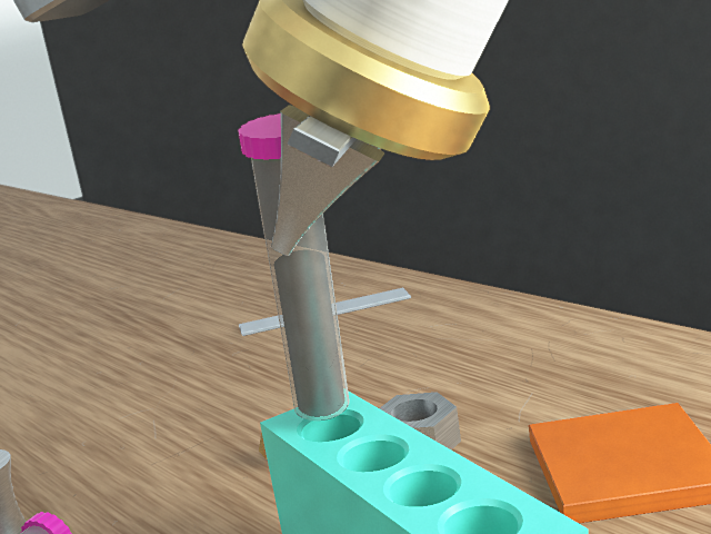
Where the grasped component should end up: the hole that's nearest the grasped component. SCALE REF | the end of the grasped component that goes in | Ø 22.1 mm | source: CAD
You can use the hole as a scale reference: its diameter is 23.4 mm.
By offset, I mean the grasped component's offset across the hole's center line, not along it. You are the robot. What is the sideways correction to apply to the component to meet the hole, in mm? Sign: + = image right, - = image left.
+2.0 mm

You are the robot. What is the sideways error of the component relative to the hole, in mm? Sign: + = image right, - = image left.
-2.0 mm

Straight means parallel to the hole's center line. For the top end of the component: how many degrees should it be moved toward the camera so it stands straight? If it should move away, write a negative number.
-8°

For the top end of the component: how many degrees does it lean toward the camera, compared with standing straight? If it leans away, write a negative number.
+8°

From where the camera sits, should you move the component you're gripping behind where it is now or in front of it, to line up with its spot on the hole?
In front

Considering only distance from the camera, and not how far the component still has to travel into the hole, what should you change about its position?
Move it closer to the camera
